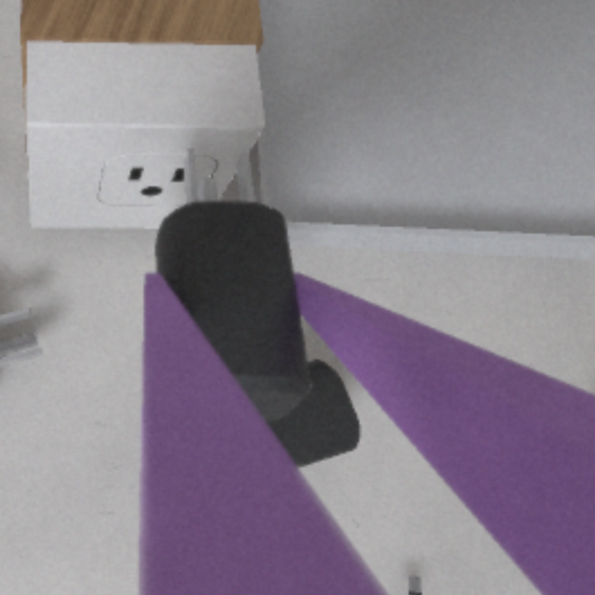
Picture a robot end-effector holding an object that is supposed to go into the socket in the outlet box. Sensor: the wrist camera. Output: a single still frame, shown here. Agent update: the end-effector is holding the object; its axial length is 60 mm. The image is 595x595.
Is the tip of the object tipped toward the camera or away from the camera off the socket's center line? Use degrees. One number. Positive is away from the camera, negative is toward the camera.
+10

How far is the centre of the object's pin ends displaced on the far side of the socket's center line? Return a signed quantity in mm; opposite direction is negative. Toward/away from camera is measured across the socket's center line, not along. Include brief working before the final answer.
Tip at (210, 168), socket at (154, 182)
Gap along the axis ≈ 10.0 mm
Pushed straight in, it lands at (207, 133)
Its miss has a component of 43.6 px toward the camera
Scale that way ≈ 1.72 px/mm
Offset = 43.6 / 1.72 = 25.3 mm
Final answer: -25.3
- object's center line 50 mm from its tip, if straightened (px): (228, 370)
